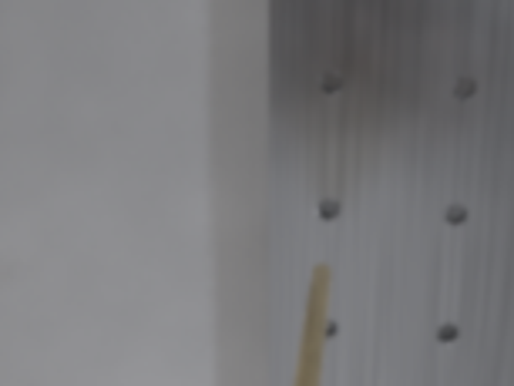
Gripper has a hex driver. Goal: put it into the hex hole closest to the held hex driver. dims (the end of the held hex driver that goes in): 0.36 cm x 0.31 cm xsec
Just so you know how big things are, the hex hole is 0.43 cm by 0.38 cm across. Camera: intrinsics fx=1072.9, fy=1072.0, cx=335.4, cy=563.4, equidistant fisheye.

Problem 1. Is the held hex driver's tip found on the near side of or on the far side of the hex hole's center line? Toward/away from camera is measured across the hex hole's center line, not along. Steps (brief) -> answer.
Leading end at x=322, y=272, hex hole at x=329, y=209
Gap along the axis ≈ 24.4 mm
Pushed straight in, it lands at x=327, y=230
Its miss has a component of 21.0 px to the far side
Scale that way ≈ 4.95 px/mm
Offset = 21.0 / 4.95 = 4.2 mm
Answer: far side
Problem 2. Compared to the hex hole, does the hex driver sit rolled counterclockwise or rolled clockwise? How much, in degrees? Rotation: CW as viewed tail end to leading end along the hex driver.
Hard to tell from this view: probably between 30 degrees clockwise and 14 degrees counterclockwise. A closer look or another angle would help.
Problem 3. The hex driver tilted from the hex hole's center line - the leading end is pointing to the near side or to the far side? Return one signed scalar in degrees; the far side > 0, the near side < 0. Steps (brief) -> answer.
If it were straight, the hex driver would be seen about 19° from end-on
It's seen about 17° from end-on
Its tail end leans 19 - 17 = 2° to the near side, so its leading end points to the far side
Answer: 2
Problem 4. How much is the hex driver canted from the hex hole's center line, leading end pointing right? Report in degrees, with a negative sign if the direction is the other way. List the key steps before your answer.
Leading end at x=322, y=272
30 mm back along its center line: x=313, y=332
If it were straight, that would be at x=312, y=339
The difference has a component of 0.2 px right
At about 6.88 px/mm, that's 0.2 / 6.88 = 0.0 mm
Its tail end leans asin(0.0 / 30) = 0° that way
Answer: 0
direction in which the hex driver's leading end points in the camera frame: [0.03, -0.54, 0.84]
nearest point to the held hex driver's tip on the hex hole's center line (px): x=323, y=248
